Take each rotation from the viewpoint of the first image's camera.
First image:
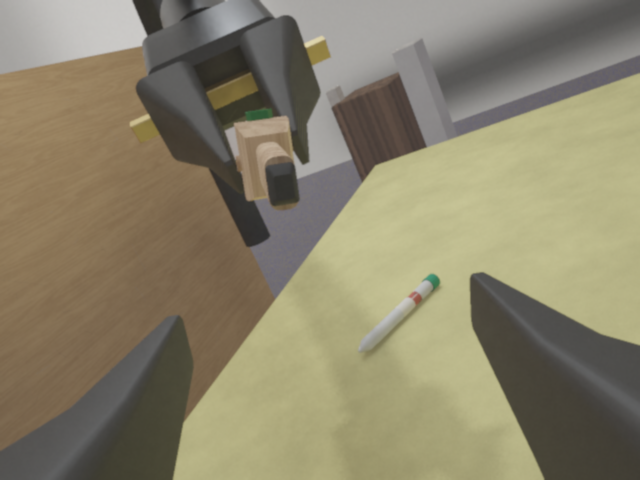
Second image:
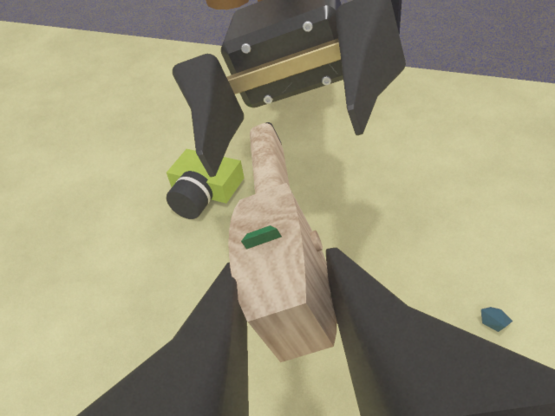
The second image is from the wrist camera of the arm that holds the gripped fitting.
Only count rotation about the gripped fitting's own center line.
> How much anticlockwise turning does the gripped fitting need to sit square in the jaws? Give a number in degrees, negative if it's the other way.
+16
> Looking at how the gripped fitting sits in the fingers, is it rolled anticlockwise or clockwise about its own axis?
Clockwise
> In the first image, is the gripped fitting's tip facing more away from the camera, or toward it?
Toward
